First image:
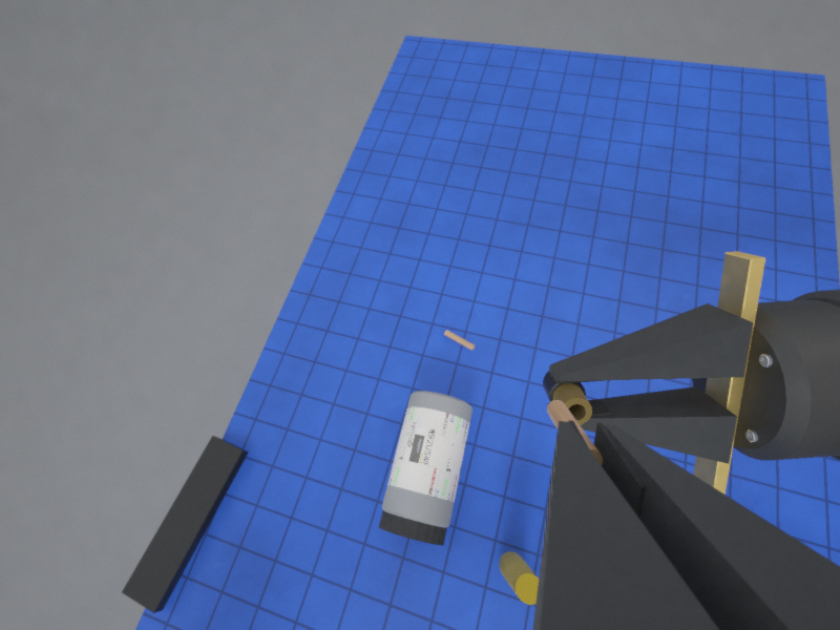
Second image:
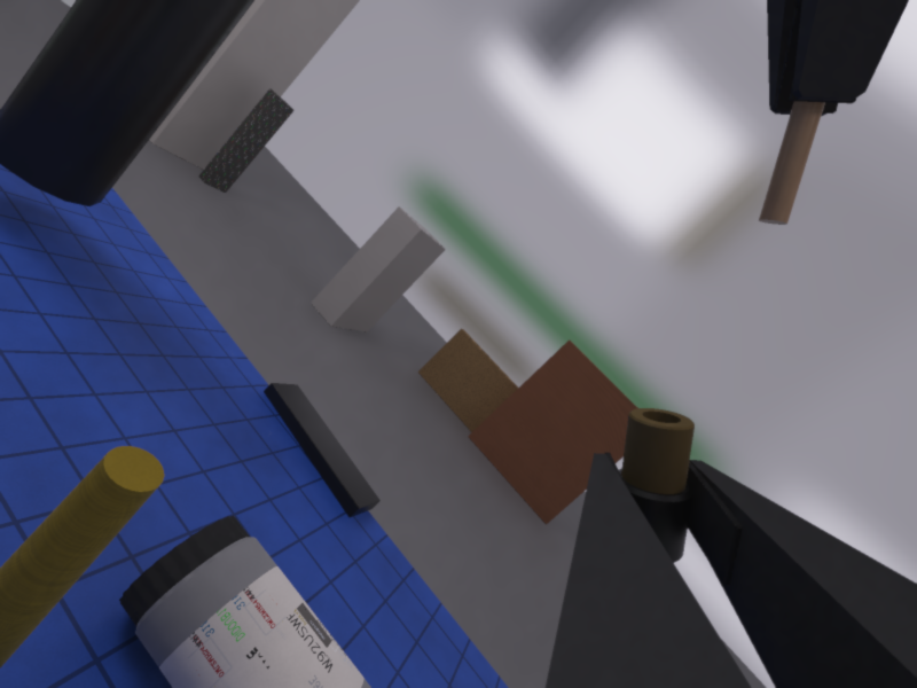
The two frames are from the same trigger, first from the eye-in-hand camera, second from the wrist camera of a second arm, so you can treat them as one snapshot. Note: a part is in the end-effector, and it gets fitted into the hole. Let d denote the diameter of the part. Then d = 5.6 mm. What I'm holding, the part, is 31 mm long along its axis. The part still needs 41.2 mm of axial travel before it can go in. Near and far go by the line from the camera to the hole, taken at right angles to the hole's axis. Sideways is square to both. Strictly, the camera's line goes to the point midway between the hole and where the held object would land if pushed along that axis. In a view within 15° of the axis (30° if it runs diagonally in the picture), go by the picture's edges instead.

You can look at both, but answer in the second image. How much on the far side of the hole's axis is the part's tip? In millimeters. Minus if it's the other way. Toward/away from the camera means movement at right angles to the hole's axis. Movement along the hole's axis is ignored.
27.0
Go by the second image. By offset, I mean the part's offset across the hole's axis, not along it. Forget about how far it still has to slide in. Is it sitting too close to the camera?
No
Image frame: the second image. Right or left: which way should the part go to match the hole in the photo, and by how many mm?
Left, 15.1 mm
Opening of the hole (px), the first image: (576, 412)
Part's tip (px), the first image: (556, 408)
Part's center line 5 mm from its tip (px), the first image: (560, 415)
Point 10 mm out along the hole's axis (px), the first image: (583, 425)
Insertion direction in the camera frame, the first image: [0.06, -0.29, 0.95]
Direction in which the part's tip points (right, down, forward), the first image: [0.06, -0.17, 0.98]
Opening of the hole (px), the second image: (661, 417)
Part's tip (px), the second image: (772, 222)
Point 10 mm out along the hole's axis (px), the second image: (667, 369)
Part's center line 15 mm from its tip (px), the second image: (794, 151)
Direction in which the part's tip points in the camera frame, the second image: [-0.18, 0.96, 0.20]
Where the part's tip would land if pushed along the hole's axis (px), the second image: (742, 400)
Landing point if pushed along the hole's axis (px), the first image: (531, 355)
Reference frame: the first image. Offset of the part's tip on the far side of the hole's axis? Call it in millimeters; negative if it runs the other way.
-30.4
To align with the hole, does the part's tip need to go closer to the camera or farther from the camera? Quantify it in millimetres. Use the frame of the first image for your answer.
30.4 mm farther
